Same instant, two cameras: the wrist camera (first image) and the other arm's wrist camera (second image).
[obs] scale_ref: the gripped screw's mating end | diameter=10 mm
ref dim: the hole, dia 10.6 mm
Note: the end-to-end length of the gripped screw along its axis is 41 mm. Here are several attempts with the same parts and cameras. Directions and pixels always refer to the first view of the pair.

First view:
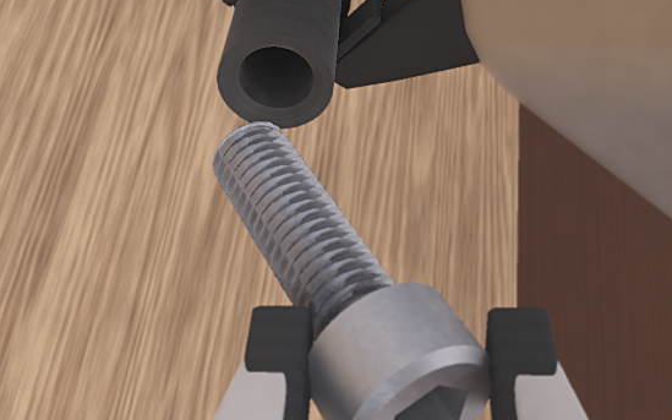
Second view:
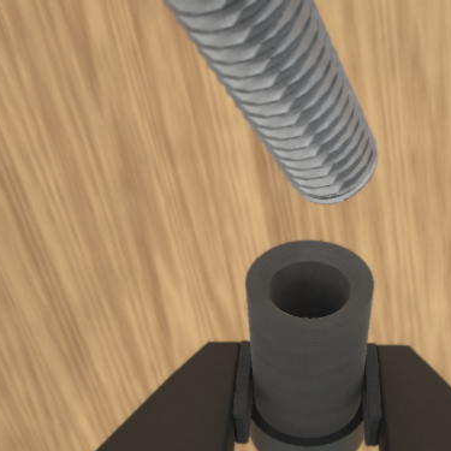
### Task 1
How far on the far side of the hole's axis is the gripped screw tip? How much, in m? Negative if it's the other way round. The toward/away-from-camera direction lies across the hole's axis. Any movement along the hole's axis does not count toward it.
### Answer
-0.002
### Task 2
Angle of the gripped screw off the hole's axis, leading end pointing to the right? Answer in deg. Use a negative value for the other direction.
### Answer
-28.9
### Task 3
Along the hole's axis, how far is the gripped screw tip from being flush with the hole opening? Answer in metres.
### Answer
0.018 m

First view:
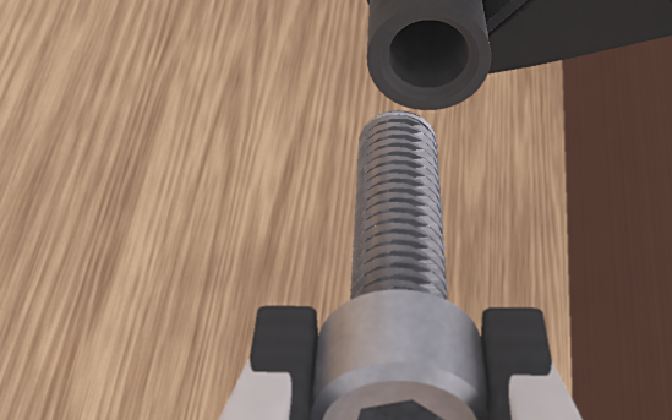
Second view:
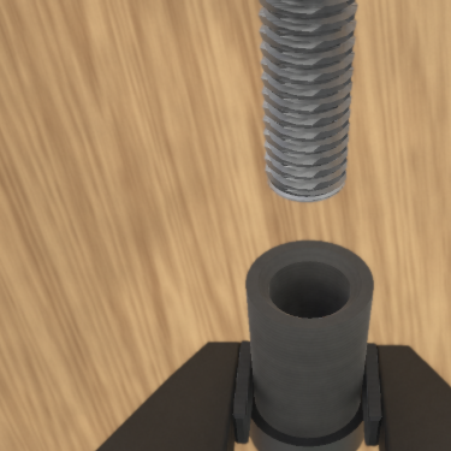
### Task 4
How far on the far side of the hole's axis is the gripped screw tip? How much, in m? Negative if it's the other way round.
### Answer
0.005
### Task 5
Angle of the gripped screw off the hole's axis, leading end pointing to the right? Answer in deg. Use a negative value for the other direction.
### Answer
0.0
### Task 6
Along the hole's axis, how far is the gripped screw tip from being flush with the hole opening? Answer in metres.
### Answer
0.010 m

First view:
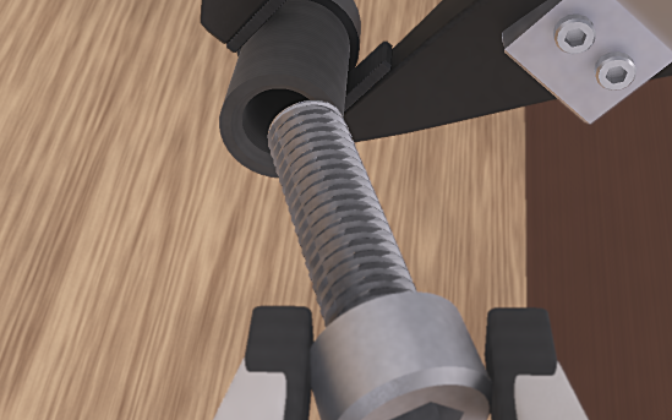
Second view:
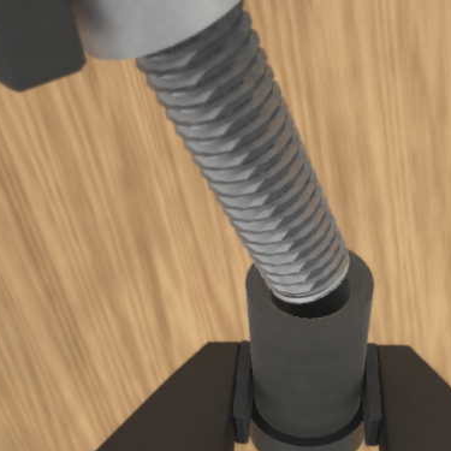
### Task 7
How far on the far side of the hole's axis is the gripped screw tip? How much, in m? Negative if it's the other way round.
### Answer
-0.005
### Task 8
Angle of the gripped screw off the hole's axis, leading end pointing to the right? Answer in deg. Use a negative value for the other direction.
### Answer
-19.8
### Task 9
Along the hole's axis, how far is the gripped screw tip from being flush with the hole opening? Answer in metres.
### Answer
0.007 m

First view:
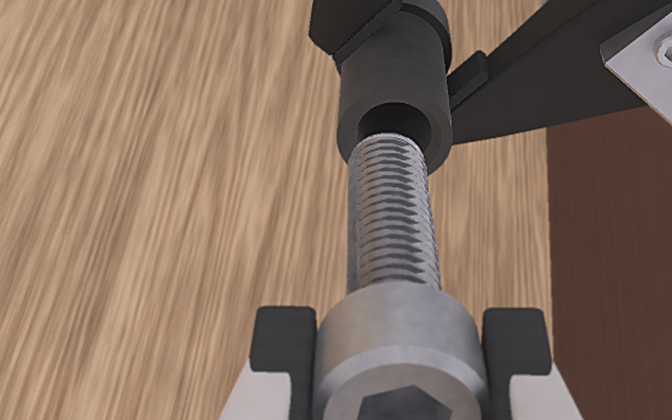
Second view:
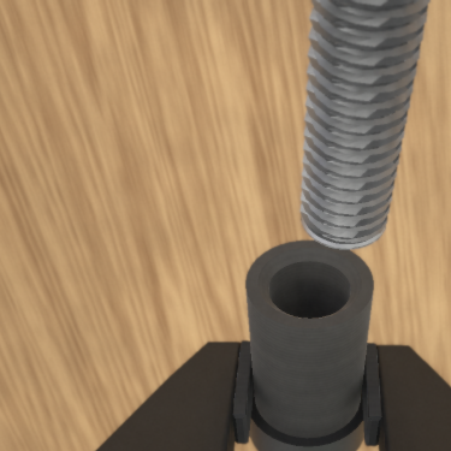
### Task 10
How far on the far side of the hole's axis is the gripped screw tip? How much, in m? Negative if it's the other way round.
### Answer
-0.004
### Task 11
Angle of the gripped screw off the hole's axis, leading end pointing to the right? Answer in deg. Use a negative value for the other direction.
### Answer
-1.7
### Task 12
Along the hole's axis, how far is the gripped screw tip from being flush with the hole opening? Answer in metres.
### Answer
0.011 m

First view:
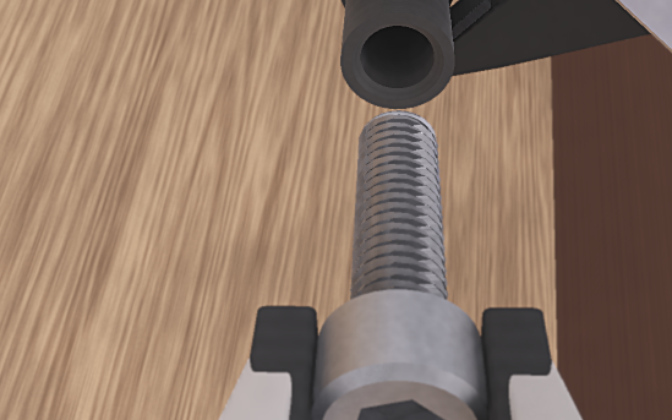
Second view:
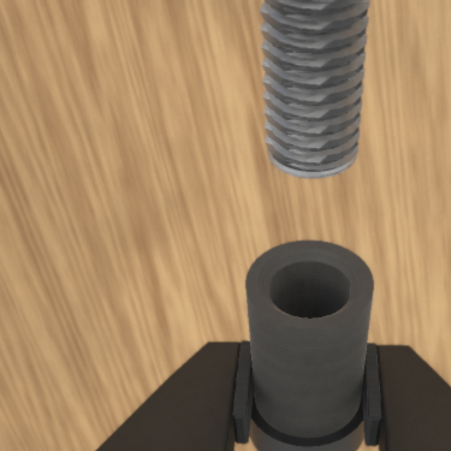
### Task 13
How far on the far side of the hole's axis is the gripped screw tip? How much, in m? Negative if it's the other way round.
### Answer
0.000
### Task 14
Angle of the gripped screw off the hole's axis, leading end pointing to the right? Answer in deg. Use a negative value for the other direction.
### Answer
0.0
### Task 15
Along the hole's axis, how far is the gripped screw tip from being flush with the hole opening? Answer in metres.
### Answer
0.018 m

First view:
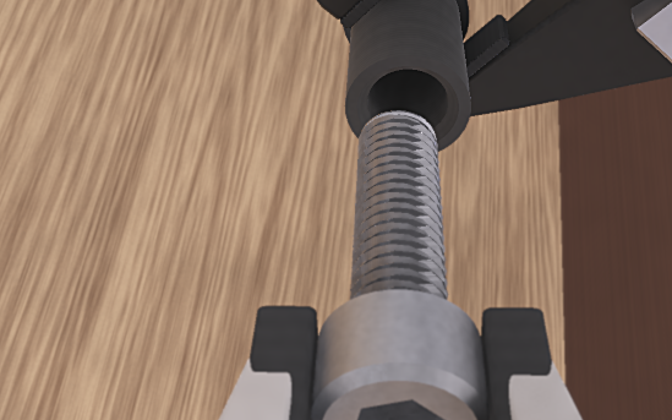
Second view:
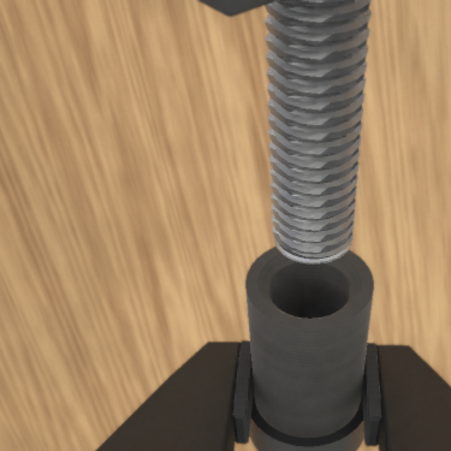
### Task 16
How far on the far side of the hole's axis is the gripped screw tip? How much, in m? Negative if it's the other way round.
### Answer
0.001
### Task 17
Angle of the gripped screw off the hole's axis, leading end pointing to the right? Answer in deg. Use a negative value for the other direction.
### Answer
0.0
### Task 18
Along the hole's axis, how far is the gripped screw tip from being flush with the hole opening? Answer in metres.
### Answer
0.005 m
